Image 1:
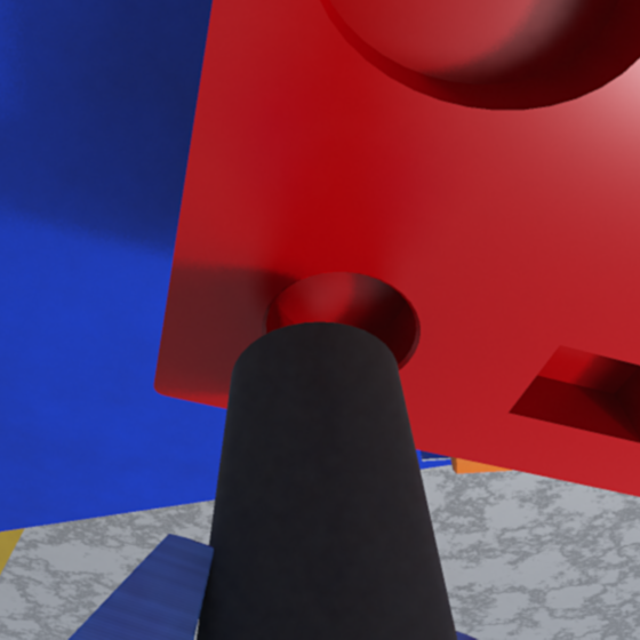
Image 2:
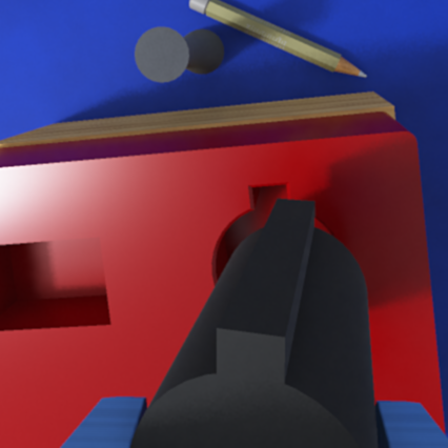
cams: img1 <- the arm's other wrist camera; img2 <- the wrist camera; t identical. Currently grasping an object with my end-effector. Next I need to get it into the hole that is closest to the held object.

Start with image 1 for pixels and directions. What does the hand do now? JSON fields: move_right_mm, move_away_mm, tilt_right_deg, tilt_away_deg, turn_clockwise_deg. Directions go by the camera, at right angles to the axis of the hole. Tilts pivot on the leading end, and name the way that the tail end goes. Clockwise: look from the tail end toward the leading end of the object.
{"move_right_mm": 5.8, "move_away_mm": 0.0, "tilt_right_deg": -5, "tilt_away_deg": -2, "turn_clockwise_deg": -7}
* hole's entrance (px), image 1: [340, 334]
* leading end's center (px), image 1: [315, 382]
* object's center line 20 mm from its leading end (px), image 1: [319, 461]
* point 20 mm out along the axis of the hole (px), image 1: [339, 395]
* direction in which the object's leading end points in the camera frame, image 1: [-0.06, -0.56, 0.83]
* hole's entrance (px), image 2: [278, 269]
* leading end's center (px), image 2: [294, 292]
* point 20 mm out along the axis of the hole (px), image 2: [273, 306]
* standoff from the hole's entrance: 0.0163 m
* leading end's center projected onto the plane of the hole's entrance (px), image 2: [295, 264]
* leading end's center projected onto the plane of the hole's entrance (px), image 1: [319, 333]
